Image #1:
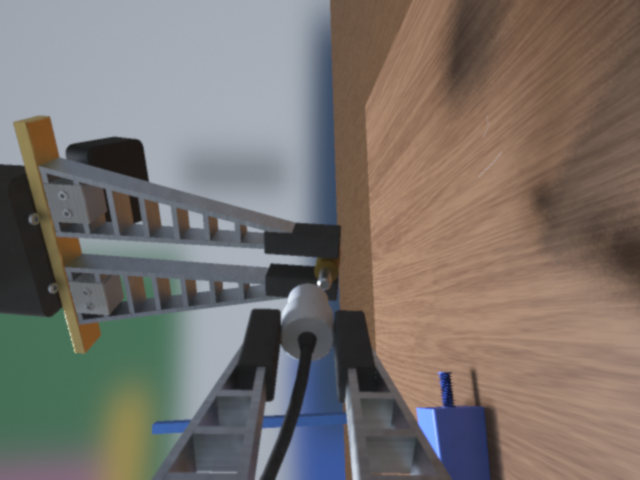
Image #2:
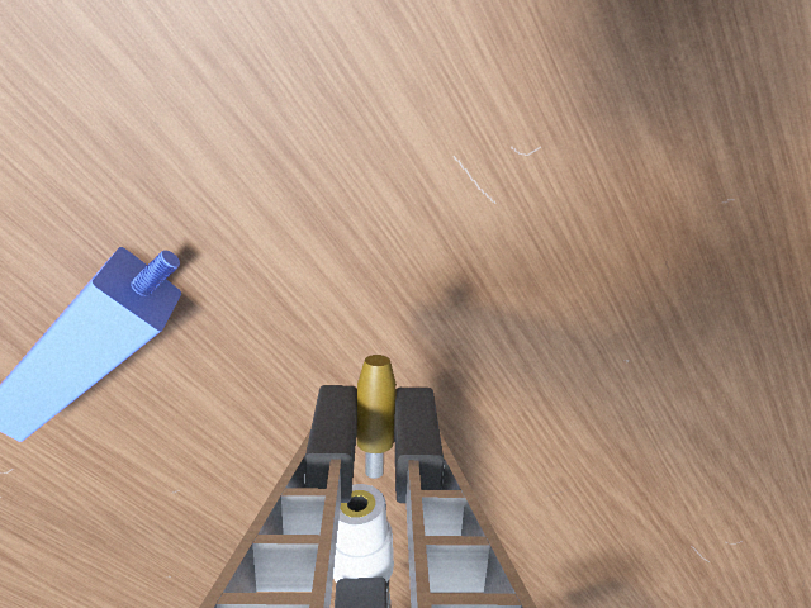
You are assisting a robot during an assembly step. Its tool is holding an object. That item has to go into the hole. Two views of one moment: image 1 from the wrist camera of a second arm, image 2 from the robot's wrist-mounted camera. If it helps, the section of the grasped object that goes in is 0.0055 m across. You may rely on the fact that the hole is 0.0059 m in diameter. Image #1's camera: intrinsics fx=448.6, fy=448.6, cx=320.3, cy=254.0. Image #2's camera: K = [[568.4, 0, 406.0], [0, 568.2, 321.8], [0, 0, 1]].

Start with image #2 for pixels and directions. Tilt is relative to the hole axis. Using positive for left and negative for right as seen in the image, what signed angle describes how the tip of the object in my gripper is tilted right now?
4.4°
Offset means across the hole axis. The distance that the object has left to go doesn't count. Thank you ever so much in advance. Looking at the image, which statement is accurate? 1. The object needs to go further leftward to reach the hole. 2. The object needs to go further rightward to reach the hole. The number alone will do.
1
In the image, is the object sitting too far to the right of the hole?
Yes
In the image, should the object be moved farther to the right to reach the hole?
No
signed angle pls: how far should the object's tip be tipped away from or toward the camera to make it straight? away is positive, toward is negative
+5.6°
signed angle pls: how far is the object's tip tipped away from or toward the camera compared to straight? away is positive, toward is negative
-5.6°
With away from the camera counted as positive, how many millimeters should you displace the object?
-5.9 mm
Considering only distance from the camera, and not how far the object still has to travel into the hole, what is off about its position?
It is too far from the camera
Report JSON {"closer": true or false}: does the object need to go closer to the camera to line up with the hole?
{"closer": true}
